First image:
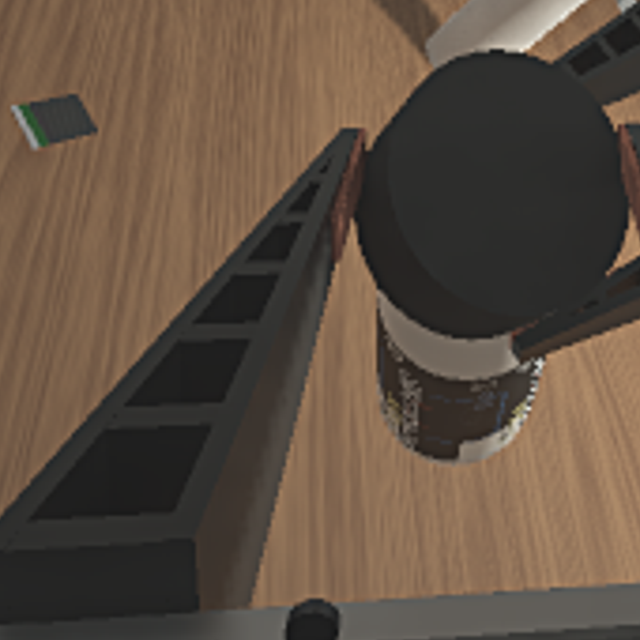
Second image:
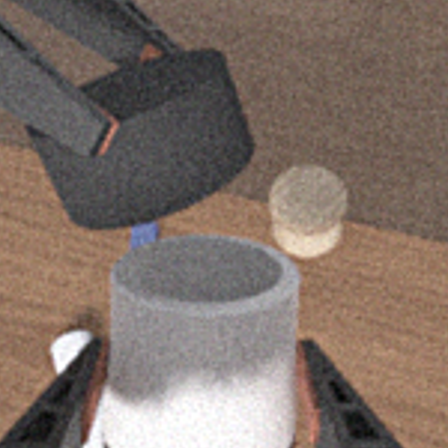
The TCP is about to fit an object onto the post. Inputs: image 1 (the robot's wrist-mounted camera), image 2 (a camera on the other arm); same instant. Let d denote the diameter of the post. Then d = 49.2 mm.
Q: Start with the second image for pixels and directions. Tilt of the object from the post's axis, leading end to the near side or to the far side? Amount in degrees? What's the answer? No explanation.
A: far side, 8°
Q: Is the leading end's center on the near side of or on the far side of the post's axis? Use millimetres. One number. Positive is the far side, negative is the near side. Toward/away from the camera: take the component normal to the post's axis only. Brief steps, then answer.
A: The second image: leading end at [161, 174], post at [206, 267]
The first image: leading end at [472, 207], post at [484, 192]
Let g be the gap along the axis, d the offset away from the second image's camera, and s the offset to the right in the second image
s ≈ -12.6 mm
In the second image it looks 24.4 mm out along the axis: 0.91 g + 0.41 d + 0.02 s = 24.4
In the first image it looks -2.2 mm across the axis (right is positive): -0.79 d - 0.61 s = -2.2
Solving: g = 21.5 mm, d = 12.5 mm
=> 12.5
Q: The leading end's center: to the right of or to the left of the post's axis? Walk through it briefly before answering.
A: Leading end at [161, 174], post at [206, 267]
Gap along the axis ≈ 21.4 mm
Pushed straight on, it lands at [160, 248]
Its miss has a component of 46.9 px left
Scale that way ≈ 3.72 px/mm
Offset = 46.9 / 3.72 = 12.6 mm
=> left
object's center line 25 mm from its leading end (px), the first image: [515, 172]
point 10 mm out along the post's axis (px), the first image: [487, 169]
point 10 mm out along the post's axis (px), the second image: [208, 231]
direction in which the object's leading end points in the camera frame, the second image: [0.29, 0.88, 0.38]
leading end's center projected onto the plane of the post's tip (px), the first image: [465, 256]
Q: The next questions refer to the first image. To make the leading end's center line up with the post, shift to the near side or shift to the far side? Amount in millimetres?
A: far side, 17.5 mm
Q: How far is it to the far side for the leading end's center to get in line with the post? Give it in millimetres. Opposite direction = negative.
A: 17.5
